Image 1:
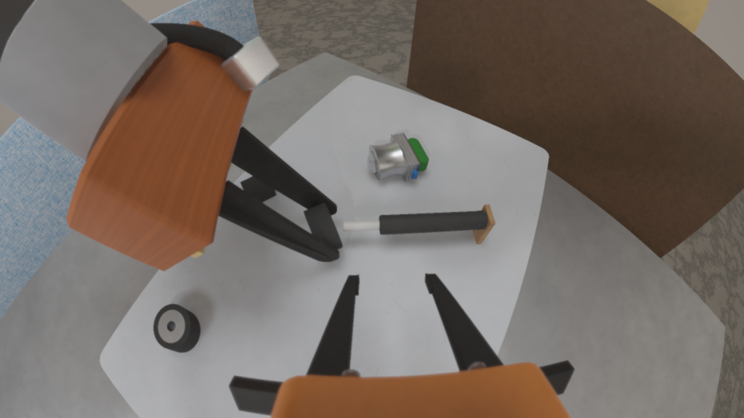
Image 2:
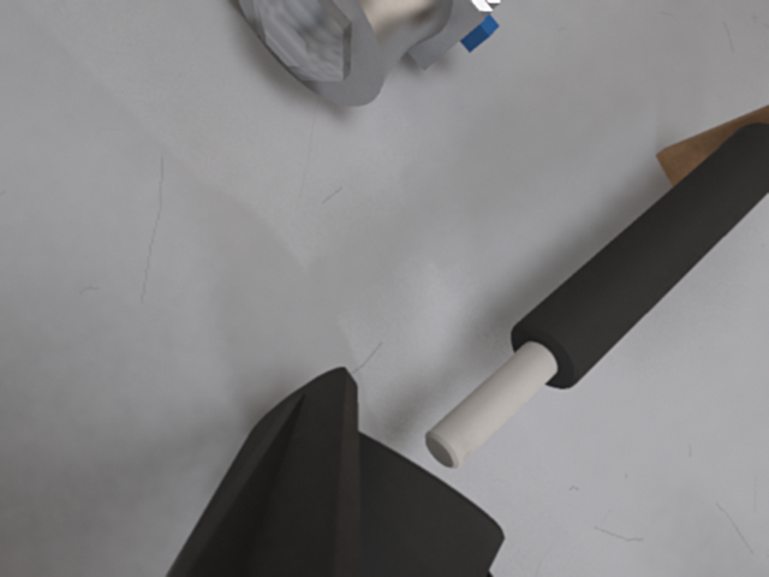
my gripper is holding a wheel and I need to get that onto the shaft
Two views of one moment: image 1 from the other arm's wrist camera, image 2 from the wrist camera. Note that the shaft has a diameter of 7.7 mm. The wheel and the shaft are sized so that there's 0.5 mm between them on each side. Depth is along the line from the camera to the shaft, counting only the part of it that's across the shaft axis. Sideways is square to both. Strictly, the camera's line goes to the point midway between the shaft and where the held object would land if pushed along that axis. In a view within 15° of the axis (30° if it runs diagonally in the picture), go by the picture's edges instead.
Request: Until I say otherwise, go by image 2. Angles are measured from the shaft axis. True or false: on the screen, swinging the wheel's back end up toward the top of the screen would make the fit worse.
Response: False
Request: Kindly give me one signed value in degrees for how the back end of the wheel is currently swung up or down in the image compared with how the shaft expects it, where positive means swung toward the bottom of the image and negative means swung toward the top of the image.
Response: +17°
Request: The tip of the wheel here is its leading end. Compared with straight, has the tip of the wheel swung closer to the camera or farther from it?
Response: closer
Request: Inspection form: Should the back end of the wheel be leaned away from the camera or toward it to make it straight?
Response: The back end should be leaned 13° toward the camera.
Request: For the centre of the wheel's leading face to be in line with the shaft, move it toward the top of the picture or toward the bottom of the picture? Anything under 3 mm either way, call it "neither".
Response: neither
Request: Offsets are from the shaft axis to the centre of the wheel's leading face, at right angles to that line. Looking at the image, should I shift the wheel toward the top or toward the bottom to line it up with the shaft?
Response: Shift it toward the bottom of the image.
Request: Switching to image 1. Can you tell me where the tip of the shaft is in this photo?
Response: (343,226)
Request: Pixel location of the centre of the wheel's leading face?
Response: (333,224)
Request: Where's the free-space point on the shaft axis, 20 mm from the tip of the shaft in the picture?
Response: (317,227)
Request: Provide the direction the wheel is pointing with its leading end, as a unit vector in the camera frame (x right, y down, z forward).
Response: [0.91, -0.38, 0.18]
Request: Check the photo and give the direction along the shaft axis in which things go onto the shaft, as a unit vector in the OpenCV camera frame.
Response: [1.00, -0.04, 0.06]
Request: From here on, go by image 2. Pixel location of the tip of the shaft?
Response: (439,452)
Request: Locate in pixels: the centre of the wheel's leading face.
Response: (402,473)
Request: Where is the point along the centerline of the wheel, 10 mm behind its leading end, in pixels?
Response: (371,528)
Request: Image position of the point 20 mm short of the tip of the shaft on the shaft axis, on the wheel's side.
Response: (352,532)
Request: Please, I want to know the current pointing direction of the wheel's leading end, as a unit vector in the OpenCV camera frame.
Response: [0.52, -0.80, 0.30]
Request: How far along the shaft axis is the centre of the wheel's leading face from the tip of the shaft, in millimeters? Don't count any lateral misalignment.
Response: 8 mm
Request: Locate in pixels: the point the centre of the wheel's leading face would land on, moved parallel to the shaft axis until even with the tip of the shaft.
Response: (433,444)
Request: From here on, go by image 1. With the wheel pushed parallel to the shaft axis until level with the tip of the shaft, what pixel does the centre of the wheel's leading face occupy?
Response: (343,224)
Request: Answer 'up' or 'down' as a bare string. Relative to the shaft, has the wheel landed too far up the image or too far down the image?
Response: up
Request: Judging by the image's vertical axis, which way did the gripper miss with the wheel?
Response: Up
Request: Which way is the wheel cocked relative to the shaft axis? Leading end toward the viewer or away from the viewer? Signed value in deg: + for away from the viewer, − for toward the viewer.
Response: +7
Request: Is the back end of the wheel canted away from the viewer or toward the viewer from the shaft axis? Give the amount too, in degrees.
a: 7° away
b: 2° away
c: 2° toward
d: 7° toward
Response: d
